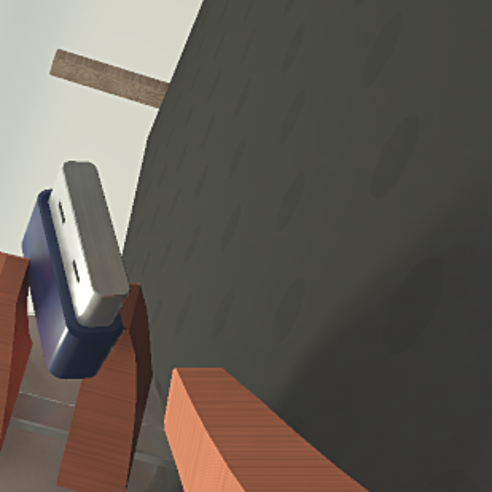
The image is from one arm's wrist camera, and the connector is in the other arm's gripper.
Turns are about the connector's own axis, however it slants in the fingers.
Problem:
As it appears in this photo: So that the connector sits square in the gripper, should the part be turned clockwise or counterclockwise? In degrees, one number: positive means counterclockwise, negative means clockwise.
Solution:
-25

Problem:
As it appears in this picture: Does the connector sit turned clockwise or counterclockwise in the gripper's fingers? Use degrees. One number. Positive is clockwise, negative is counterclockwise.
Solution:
-25

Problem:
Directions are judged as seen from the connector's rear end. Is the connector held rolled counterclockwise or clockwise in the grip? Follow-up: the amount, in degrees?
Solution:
Clockwise, 25 degrees

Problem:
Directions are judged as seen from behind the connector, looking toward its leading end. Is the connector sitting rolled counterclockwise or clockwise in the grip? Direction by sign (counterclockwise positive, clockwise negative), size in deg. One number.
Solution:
-25
